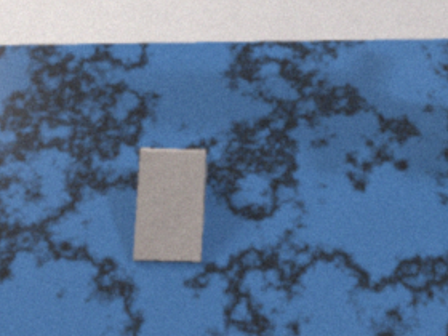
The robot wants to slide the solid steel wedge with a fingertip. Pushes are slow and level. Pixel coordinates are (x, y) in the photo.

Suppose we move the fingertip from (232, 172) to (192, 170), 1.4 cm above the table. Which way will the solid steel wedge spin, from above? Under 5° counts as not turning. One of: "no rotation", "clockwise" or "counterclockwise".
counterclockwise
